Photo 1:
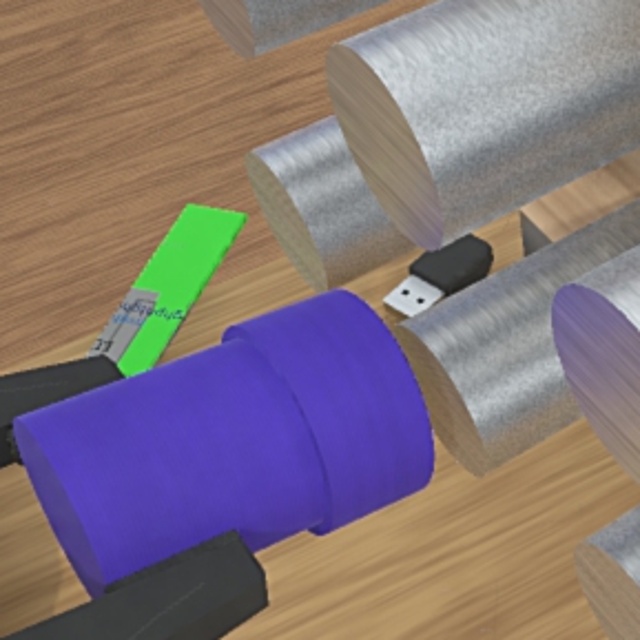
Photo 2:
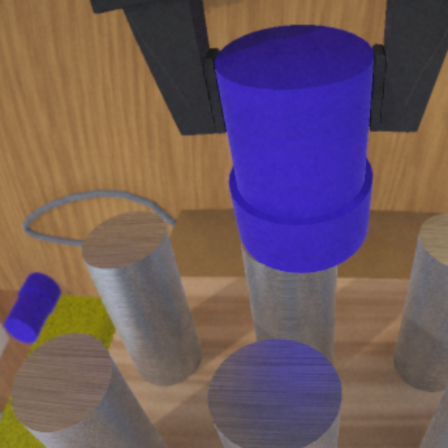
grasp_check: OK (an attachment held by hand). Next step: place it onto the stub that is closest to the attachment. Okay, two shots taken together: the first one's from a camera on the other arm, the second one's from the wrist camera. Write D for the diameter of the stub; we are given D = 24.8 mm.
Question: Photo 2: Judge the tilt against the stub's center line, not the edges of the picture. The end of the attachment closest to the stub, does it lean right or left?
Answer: It leans right.
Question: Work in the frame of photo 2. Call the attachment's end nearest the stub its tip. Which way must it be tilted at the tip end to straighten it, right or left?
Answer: left
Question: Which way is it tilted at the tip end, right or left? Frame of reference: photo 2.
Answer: right
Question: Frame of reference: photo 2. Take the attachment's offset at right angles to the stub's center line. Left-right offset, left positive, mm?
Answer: -3 mm
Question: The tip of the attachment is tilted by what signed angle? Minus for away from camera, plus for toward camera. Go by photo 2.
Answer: -10.4°
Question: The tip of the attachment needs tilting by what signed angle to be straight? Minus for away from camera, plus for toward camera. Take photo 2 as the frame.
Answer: +10.4°
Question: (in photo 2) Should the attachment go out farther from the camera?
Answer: Yes
